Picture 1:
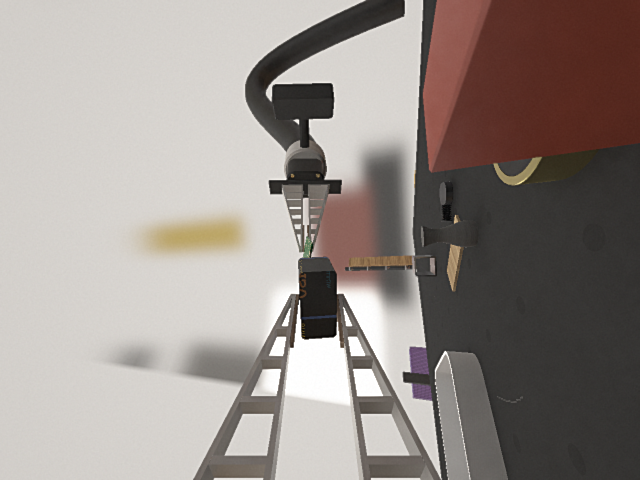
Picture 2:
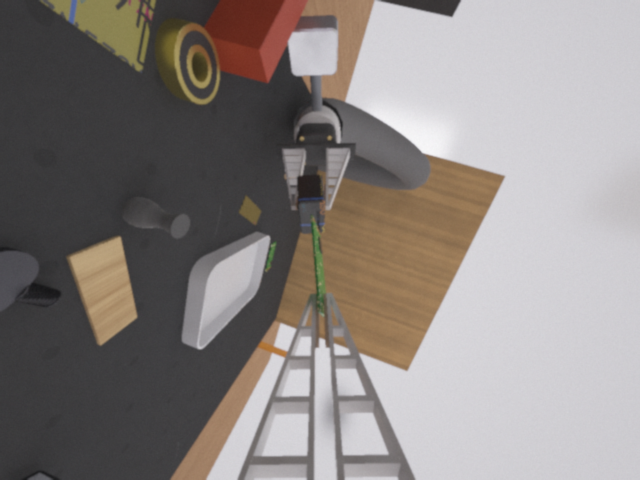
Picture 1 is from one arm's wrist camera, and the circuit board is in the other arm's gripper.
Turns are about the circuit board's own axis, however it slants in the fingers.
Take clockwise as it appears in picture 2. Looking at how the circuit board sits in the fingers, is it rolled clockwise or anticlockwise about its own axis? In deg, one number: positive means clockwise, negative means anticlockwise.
-11

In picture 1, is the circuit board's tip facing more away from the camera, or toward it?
toward
